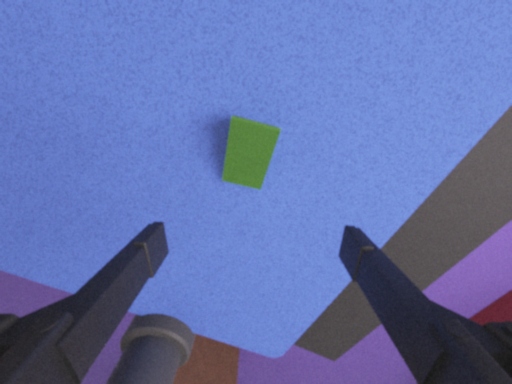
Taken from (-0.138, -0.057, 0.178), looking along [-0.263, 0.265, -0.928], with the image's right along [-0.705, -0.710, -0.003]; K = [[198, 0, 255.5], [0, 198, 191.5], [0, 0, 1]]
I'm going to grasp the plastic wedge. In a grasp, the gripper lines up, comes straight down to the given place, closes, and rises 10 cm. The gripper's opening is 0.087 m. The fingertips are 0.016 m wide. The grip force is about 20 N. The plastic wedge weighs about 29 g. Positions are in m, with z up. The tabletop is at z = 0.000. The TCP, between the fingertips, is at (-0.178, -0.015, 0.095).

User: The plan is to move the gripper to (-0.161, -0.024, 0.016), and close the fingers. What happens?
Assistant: It slips out as the fingers close.
